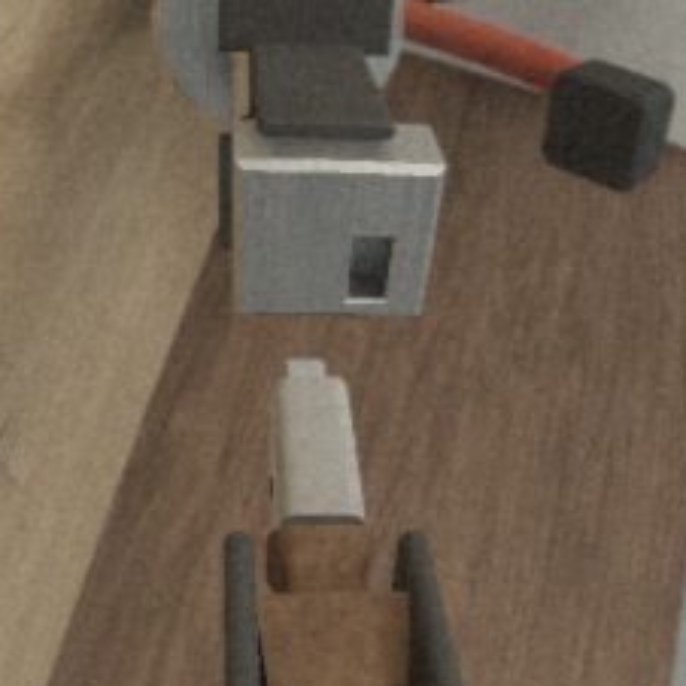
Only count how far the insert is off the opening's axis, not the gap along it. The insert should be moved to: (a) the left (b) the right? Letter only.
b
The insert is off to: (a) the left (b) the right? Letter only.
a
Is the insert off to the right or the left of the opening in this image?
The left
